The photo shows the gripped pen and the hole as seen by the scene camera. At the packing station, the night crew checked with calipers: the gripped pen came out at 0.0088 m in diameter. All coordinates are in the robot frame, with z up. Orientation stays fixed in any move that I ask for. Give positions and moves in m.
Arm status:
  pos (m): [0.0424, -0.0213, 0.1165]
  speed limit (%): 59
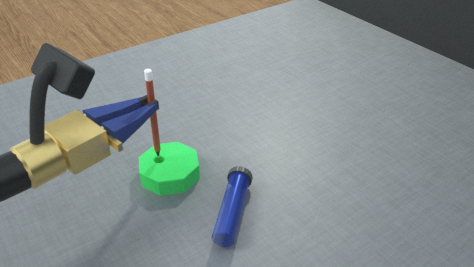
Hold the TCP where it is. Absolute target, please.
[0.0424, -0.0213, 0.1165]
